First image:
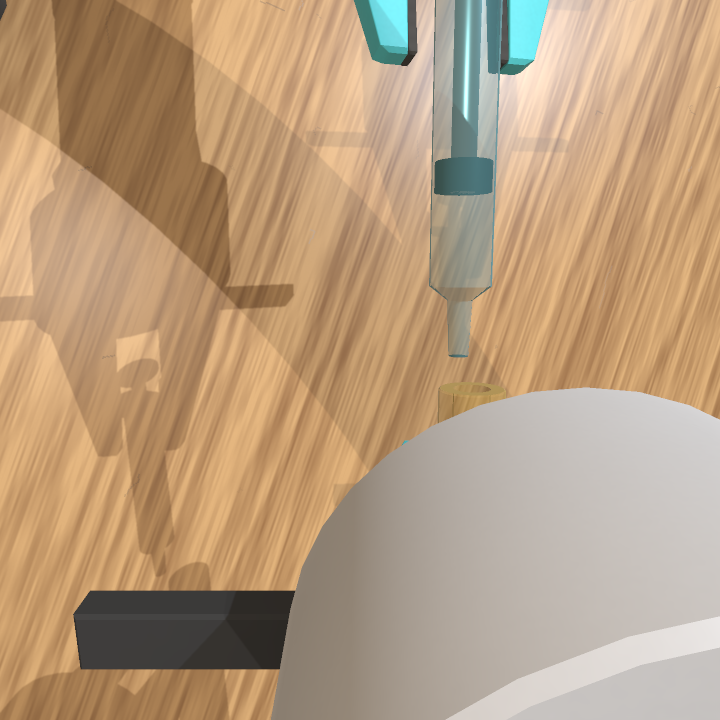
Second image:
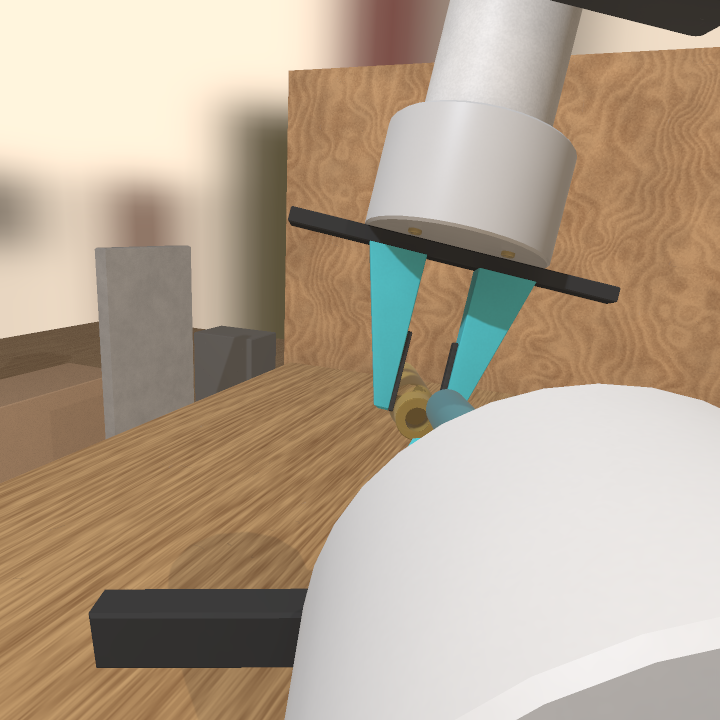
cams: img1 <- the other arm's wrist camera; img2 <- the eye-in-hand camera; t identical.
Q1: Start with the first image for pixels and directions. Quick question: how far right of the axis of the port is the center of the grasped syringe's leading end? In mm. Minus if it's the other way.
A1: -3.3
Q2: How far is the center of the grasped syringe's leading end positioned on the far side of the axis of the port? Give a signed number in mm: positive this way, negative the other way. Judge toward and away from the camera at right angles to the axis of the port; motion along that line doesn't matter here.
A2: -10.4
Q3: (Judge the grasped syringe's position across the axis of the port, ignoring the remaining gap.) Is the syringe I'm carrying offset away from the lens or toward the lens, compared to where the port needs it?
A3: It's offset toward the lens.
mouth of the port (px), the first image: [471, 388]
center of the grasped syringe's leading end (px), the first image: [458, 356]
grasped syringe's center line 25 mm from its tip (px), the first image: [461, 237]
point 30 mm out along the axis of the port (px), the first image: [476, 258]
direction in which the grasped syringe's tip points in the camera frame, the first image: [0.00, 0.99, 0.16]
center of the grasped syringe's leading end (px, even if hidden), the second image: [441, 401]
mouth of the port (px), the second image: [417, 419]
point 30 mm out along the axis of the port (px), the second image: [425, 439]
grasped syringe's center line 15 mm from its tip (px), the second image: [446, 409]
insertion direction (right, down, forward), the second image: [0.02, -0.10, 0.99]
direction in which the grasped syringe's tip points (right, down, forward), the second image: [0.02, -0.10, 0.99]
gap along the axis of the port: 9.2 mm
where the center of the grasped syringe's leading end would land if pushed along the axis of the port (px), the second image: [437, 397]
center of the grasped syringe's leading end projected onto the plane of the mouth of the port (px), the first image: [456, 397]
